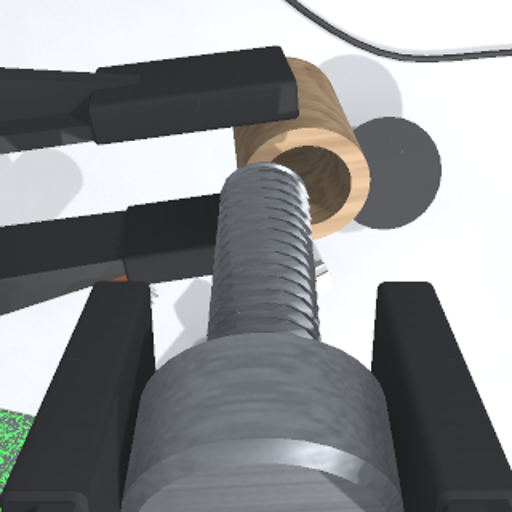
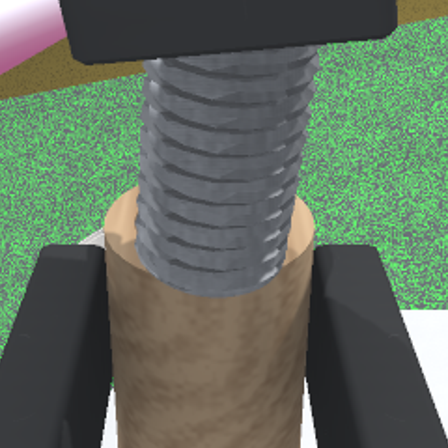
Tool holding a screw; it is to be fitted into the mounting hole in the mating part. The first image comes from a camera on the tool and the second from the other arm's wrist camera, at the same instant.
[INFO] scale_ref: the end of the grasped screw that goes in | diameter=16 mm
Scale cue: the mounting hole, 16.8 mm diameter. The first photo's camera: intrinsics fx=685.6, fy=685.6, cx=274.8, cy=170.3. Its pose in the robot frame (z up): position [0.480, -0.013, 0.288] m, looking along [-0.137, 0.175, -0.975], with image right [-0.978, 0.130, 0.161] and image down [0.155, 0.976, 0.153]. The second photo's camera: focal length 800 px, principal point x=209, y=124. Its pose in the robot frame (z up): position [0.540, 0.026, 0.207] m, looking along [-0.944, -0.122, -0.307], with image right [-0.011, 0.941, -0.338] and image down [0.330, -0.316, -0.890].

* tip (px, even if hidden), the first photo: x=264, y=196
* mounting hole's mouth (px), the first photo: x=305, y=187
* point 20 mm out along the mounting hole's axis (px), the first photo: x=323, y=253
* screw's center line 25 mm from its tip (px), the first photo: x=263, y=297
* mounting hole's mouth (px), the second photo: x=209, y=219
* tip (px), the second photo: x=210, y=249
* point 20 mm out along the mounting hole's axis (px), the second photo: x=209, y=52
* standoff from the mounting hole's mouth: 1.1 mm
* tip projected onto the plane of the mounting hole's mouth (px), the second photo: x=210, y=257
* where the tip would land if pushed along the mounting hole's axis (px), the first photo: x=263, y=192
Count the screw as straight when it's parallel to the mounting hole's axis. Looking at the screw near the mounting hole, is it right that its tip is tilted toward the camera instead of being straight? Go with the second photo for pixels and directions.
No
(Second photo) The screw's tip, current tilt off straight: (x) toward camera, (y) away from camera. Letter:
y
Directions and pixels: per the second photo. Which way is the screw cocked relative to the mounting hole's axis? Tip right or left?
left
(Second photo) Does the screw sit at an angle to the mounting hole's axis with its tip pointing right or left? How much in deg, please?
left, 4.9°
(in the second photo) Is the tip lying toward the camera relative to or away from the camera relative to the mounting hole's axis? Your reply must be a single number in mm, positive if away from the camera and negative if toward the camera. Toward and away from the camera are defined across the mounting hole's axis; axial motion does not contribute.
-7.5
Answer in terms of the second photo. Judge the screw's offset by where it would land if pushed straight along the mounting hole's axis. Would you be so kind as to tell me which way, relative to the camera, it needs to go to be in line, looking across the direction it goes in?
Away from the camera
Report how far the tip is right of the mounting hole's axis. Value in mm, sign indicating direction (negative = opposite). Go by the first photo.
-7.5
